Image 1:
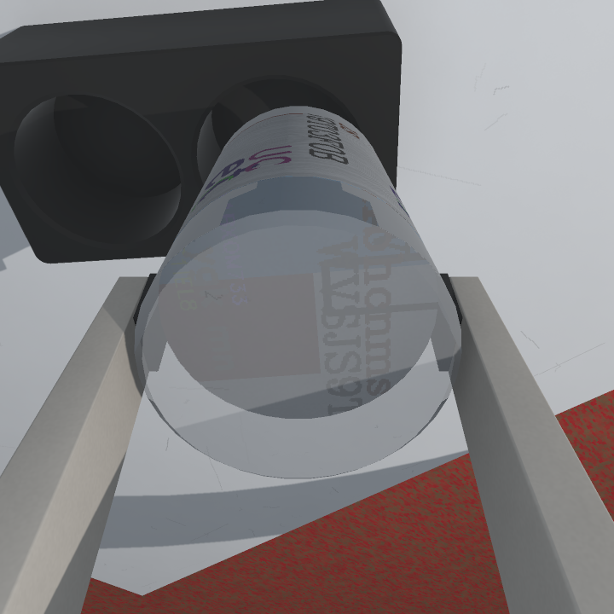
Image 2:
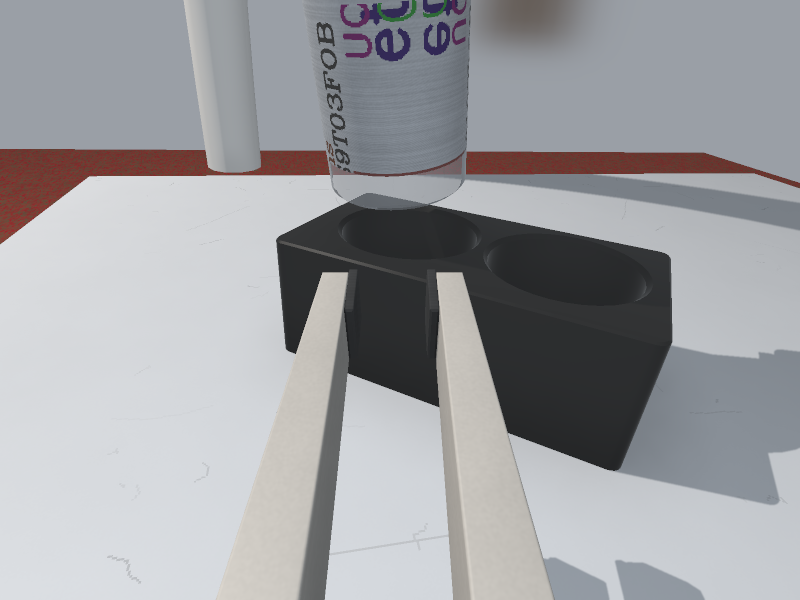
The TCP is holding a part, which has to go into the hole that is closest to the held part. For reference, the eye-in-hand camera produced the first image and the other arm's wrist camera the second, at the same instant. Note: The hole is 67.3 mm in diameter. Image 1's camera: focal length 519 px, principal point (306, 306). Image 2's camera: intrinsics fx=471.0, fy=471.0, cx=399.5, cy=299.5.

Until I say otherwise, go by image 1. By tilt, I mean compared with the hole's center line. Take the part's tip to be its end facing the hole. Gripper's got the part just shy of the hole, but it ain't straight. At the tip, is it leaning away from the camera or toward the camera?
Away
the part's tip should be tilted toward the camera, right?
yes
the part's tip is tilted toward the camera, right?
no
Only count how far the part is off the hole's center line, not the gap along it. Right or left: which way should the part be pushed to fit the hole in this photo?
It should be pushed to the left.
